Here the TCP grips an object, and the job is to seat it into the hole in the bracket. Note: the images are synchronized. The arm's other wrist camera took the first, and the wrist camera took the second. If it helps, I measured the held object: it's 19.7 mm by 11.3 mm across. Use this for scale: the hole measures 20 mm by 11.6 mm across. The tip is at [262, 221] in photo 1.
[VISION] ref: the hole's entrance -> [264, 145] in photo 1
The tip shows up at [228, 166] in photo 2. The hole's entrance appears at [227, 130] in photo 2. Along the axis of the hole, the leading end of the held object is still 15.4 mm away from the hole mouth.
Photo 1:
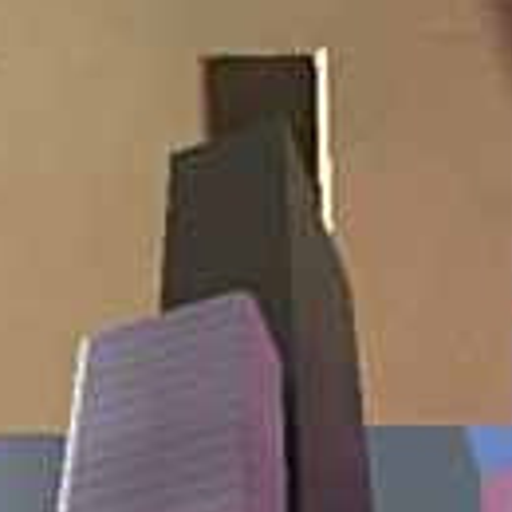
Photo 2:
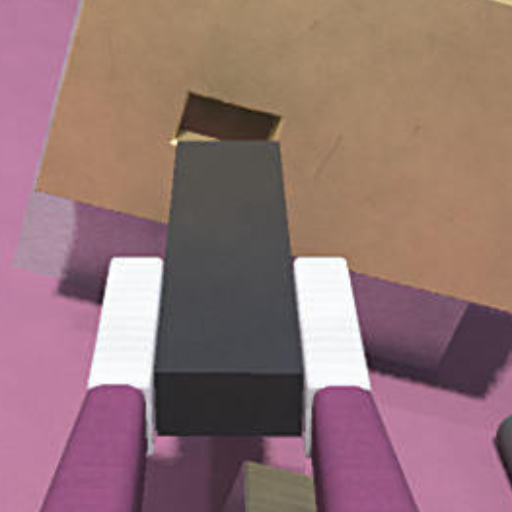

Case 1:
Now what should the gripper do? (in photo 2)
Roll the object 17 degrees clockwise, as seen from its back end. Then push it straight in.
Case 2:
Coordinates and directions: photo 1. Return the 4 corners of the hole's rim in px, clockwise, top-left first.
[202, 59], [317, 55], [323, 227], [213, 230]
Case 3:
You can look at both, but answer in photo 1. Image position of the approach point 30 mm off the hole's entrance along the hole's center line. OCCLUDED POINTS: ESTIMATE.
[260, 304]
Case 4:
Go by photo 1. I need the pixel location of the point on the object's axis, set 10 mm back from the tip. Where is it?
[263, 277]
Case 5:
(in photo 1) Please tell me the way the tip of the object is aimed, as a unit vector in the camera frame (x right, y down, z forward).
[0.02, -0.42, 0.91]
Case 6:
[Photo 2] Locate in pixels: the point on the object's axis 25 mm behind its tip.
[228, 241]
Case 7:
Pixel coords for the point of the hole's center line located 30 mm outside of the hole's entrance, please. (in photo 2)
[228, 206]
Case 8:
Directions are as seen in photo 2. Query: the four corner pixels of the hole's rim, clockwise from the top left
[189, 93], [281, 118], [264, 165], [174, 141]
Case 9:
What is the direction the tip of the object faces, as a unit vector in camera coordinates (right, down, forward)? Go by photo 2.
[0.02, -0.42, 0.91]
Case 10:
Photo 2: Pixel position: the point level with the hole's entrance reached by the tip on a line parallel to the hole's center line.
[227, 129]
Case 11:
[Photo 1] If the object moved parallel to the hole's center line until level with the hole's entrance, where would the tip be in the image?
[264, 145]
